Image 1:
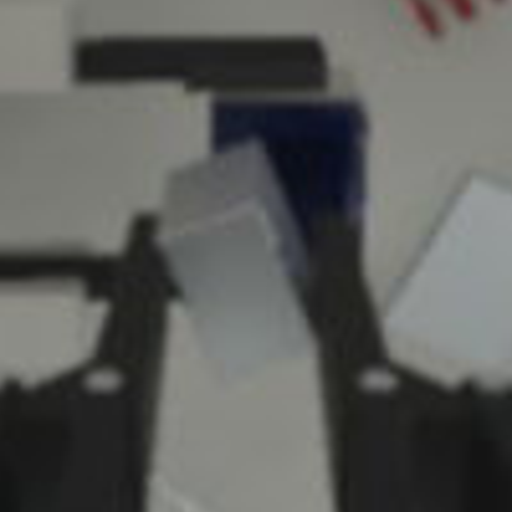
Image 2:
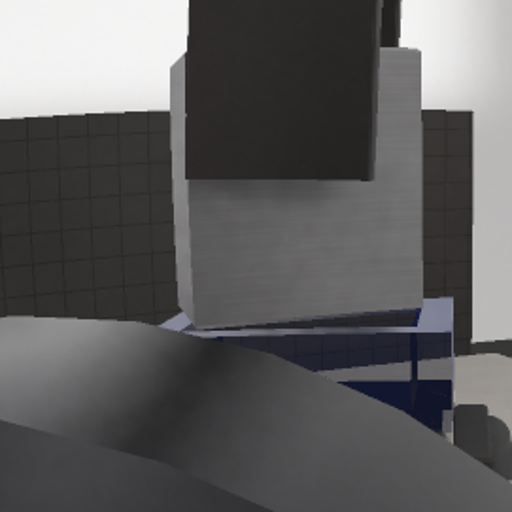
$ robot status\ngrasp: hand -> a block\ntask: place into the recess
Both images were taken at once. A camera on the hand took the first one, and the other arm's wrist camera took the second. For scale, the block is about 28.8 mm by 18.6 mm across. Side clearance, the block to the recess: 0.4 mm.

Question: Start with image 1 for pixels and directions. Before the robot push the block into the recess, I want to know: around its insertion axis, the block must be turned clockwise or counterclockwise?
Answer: Clockwise
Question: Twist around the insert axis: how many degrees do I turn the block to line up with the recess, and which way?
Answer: 22°, clockwise
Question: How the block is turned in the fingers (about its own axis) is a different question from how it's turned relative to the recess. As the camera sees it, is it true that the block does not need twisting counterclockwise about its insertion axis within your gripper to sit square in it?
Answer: Yes
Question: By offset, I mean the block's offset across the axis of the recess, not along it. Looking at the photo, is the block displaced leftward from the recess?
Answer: Yes
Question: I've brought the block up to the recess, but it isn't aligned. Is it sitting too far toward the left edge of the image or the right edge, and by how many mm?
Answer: The left edge, 9.1 mm
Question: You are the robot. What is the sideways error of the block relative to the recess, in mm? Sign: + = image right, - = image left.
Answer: -9.1 mm
